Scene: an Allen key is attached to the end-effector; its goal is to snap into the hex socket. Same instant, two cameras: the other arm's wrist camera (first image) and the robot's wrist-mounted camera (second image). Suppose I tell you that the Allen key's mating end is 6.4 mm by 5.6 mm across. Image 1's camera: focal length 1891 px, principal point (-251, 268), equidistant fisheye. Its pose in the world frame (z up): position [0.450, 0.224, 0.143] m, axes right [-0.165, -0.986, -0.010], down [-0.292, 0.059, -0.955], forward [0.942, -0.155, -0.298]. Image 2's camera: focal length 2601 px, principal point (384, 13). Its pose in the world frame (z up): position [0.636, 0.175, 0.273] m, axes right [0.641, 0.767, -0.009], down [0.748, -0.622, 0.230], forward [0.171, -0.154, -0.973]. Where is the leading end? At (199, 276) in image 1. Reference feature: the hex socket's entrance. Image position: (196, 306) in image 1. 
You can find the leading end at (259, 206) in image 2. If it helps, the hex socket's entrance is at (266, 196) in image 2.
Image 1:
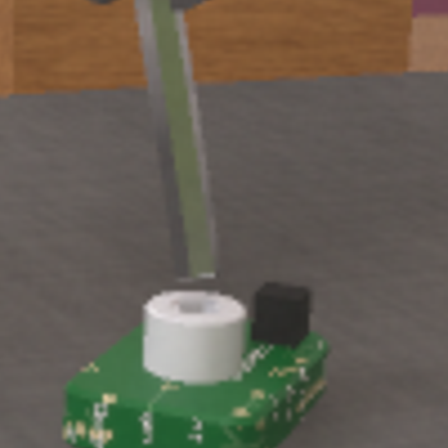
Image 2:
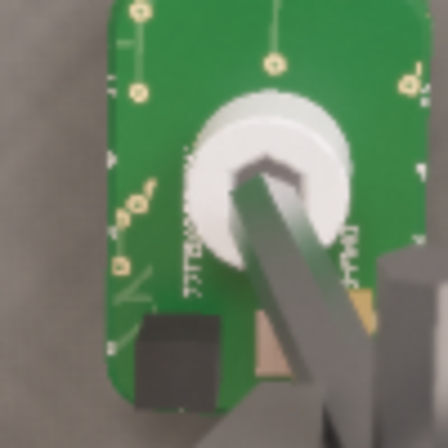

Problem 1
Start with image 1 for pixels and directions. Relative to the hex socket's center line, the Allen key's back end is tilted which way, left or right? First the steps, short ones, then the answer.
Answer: Leading end at (199, 276)
30 mm back along its center line: (167, 59)
If it were straight, that would be at (210, 61)
The difference has a component of 44.2 px left
At about 7.38 px/mm, that's 44.2 / 7.38 = 6.0 mm
Its back end leans asin(6.0 / 30) = 12° that way, so its leading end points right
So: left
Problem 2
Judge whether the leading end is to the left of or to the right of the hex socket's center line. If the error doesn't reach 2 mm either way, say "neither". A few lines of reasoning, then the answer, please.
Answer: Leading end at (199, 276), hex socket at (196, 306)
Gap along the axis ≈ 4.4 mm
Pushed straight in, it lands at (197, 307)
Its miss has a component of 0.9 px right
Scale that way ≈ 7.18 px/mm
Offset = 0.9 / 7.18 = 0.1 mm
So: neither
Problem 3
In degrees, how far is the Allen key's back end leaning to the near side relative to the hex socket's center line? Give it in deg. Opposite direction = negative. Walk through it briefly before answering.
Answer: If it were straight, the Allen key would be seen about 73° from end-on
It's seen about 83° from end-on
Its back end leans 83 - 73 = 10° to the far side, so its leading end points to the near side
So: -10
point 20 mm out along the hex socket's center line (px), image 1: (204, 165)
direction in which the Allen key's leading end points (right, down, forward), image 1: [0.16, 0.98, 0.09]
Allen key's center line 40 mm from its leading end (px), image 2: (366, 429)
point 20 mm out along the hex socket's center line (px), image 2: (252, 273)
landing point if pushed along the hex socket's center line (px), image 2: (262, 190)
